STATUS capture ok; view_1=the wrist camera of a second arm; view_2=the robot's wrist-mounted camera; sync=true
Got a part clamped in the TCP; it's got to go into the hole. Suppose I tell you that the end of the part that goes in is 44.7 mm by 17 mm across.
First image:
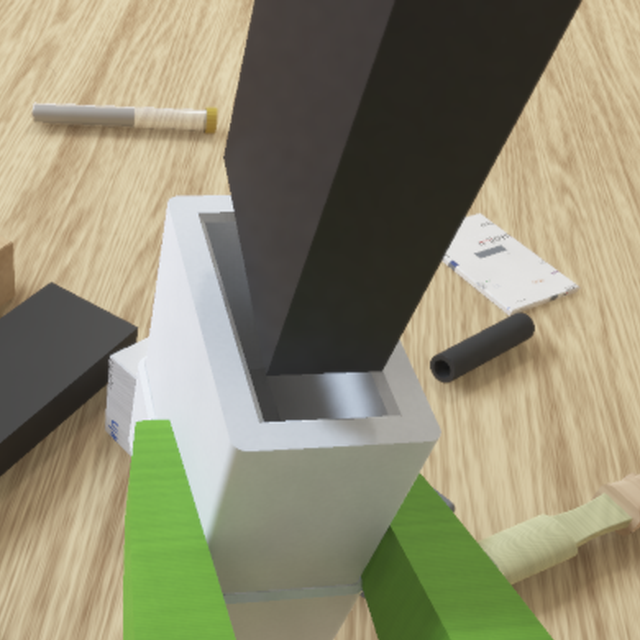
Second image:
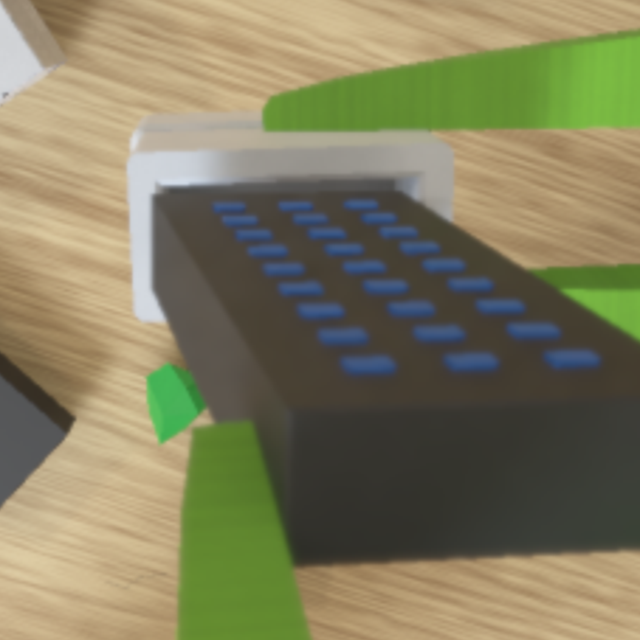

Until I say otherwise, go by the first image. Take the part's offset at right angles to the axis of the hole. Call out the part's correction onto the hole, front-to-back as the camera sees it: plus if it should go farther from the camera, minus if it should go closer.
-3 mm
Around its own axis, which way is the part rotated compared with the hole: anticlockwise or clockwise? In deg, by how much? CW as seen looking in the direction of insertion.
Clockwise, 2°
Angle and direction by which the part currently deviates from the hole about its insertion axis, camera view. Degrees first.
2° clockwise
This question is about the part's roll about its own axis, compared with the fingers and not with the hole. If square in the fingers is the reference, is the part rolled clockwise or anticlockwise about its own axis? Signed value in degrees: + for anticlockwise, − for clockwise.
-2
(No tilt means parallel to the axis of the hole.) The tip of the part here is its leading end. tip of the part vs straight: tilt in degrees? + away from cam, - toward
+8°
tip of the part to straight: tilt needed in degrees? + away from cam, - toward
-8°
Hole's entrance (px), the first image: [290, 304]
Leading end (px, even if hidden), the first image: [296, 258]
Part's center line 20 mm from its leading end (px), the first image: [329, 156]
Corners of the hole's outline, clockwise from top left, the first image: [205, 216], [309, 214], [391, 410], [265, 416]
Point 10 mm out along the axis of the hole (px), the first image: [305, 254]
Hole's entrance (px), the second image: [291, 234]
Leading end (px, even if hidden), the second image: [275, 239]
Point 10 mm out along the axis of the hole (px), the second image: [294, 243]
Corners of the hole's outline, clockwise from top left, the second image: [161, 186], [419, 177], [418, 281], [166, 289]
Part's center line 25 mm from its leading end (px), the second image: [303, 269]
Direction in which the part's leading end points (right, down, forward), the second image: [-0.14, -0.35, 0.93]
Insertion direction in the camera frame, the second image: [0.01, -0.32, 0.95]
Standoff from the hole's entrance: 7 mm
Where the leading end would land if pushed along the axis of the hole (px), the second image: [274, 233]
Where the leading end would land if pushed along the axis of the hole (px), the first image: [286, 291]
